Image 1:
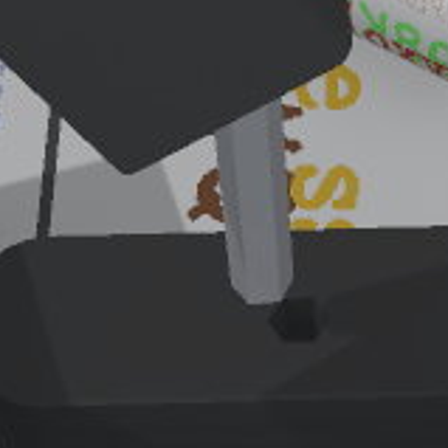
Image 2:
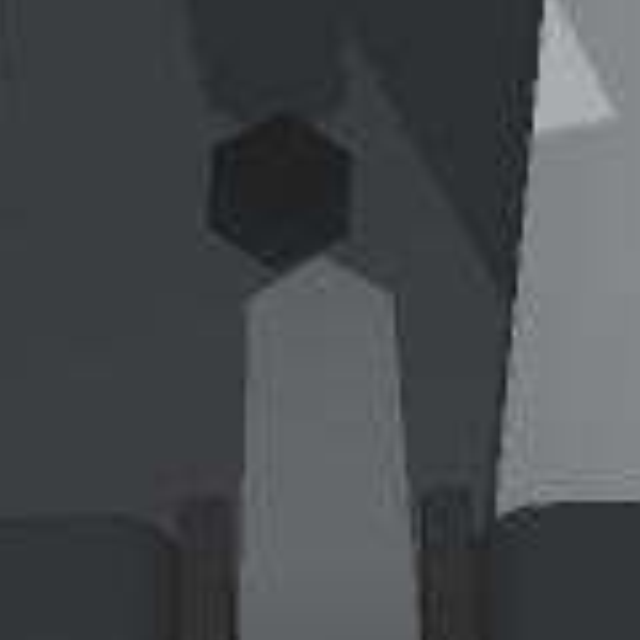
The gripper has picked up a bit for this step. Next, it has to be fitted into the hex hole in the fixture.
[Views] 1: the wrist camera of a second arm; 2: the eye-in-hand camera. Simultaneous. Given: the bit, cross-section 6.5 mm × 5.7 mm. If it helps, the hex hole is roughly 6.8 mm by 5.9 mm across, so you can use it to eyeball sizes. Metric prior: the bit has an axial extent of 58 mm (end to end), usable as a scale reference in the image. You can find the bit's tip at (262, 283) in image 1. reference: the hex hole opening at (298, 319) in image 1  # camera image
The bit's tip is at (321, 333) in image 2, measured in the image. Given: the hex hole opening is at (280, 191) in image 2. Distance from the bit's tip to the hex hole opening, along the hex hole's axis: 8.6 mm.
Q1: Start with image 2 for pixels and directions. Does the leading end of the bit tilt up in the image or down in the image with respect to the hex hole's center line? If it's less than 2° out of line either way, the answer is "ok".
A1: ok
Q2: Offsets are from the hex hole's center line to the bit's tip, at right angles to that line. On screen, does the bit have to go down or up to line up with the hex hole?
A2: Up
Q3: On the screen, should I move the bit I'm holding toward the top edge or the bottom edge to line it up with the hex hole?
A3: top
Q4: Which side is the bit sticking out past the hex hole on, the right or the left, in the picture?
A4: right
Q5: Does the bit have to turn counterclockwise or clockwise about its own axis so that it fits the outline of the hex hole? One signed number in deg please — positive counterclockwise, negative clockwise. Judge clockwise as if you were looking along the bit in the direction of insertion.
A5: -5.7
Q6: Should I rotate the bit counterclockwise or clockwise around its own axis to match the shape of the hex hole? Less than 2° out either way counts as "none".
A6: Clockwise
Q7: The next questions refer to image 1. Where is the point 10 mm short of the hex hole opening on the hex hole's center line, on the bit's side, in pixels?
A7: (294, 259)
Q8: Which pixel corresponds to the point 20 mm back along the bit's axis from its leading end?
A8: (250, 147)
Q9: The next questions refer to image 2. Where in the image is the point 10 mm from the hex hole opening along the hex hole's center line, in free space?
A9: (280, 255)
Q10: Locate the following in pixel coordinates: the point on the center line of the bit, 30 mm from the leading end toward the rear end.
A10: (327, 585)
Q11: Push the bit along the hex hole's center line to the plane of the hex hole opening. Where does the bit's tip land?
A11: (320, 275)
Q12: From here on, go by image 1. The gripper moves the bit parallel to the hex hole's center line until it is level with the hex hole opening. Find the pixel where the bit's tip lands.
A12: (267, 334)
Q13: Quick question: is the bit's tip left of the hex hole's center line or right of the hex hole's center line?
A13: Left
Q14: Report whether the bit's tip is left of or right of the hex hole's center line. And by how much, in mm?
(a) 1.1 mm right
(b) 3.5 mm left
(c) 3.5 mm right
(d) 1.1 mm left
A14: b
